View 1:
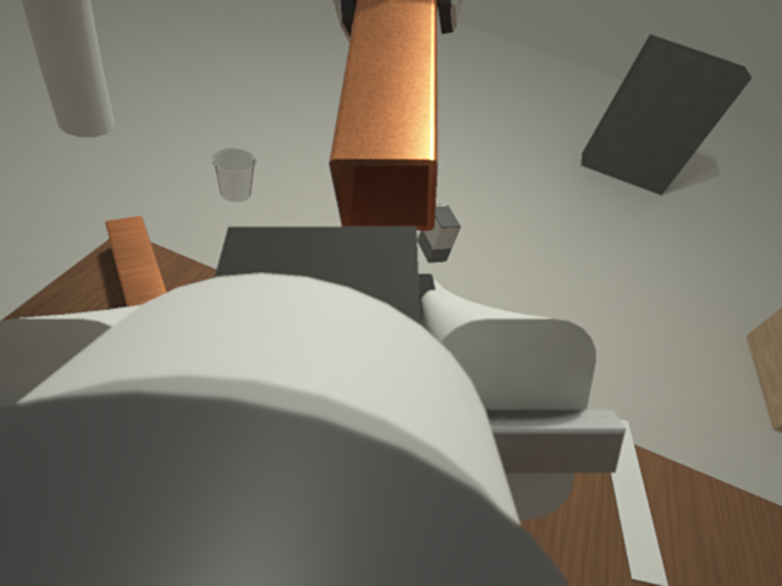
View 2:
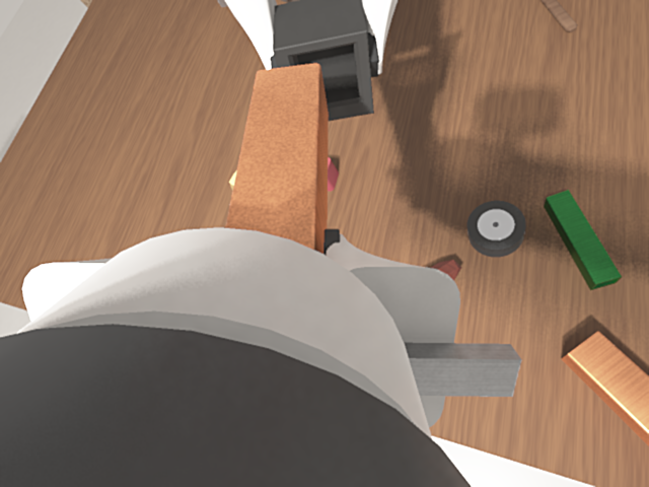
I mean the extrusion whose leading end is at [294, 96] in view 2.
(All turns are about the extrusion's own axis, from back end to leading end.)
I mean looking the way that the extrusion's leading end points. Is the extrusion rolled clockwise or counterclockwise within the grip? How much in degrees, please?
Counterclockwise, 7.8°

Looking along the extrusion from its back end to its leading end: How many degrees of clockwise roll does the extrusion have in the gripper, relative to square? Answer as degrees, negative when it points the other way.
-7.8
